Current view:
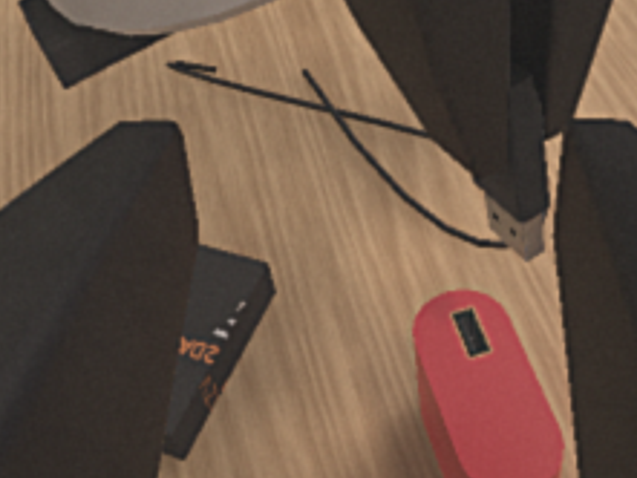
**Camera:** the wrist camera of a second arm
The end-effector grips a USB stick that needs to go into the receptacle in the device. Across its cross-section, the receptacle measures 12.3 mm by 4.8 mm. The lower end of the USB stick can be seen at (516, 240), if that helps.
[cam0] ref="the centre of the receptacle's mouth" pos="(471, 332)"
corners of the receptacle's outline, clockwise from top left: (451, 314), (472, 308), (490, 351), (469, 357)
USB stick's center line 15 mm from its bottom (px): (509, 182)
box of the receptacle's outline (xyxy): [451, 308, 490, 357]
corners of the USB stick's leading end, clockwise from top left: (488, 228), (507, 217), (545, 251), (526, 263)
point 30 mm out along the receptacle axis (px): (469, 246)
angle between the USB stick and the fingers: 0°
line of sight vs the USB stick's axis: 43°
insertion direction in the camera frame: [0.05, 0.66, 0.75]
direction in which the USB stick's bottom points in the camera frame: [0.16, 0.70, 0.70]
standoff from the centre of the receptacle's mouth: 36.0 mm
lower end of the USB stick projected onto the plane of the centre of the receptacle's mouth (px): (512, 345)
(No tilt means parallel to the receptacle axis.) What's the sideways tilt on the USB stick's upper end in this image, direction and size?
Left, 6°
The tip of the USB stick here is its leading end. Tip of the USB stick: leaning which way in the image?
Right
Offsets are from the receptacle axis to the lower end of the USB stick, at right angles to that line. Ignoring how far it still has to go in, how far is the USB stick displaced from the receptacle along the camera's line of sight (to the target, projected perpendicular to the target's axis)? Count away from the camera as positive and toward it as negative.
-3.3 mm
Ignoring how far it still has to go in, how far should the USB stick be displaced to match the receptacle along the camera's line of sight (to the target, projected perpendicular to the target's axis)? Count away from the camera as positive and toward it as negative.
+3.3 mm
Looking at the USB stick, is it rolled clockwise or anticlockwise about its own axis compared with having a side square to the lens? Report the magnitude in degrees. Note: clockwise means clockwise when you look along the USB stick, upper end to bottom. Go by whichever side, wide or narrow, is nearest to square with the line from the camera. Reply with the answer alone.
anticlockwise, 32°
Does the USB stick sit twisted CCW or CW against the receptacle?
It sits twisted 16° CCW.
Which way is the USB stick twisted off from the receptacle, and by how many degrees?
Counterclockwise, 16°
